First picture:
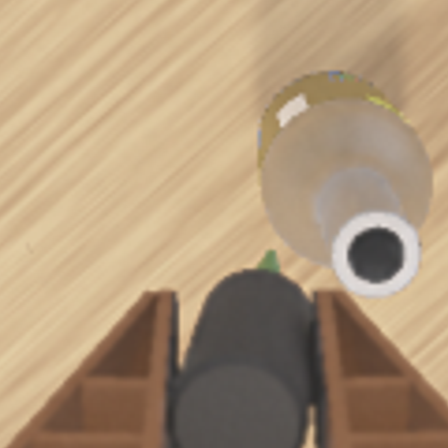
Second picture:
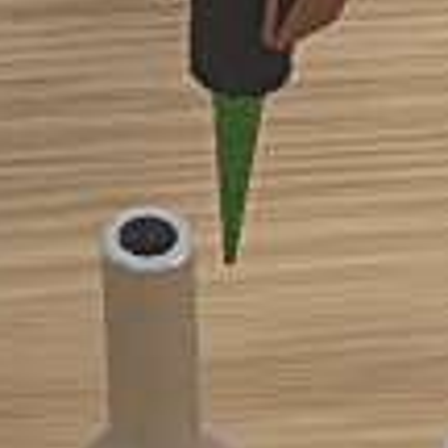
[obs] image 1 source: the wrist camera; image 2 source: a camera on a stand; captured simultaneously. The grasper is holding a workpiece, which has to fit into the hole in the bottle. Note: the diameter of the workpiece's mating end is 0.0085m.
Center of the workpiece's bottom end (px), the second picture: (229,261)
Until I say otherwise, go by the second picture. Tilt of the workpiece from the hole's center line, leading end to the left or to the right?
Left
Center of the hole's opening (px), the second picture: (147,236)
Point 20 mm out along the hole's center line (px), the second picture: (143,133)
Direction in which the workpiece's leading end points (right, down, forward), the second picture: [0.04, 0.82, 0.57]
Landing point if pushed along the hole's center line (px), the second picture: (230,287)
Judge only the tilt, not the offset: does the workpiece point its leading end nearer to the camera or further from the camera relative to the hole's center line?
Further
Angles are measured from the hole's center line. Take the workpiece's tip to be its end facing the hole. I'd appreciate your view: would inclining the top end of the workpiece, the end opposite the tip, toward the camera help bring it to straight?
No
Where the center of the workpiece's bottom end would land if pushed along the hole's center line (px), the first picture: (270,246)
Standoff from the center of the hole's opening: 5.1 mm
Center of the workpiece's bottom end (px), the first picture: (271,254)
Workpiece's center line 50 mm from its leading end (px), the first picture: (251,350)
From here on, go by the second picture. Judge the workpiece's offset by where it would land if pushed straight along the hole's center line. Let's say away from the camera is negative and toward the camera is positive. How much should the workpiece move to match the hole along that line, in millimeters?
-11.4 mm
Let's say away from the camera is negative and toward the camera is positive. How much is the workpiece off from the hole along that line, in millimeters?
+11.4 mm
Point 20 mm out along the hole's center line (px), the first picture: (389,287)
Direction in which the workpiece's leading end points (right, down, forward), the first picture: [0.07, 0.01, 1.00]
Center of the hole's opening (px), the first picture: (376,255)
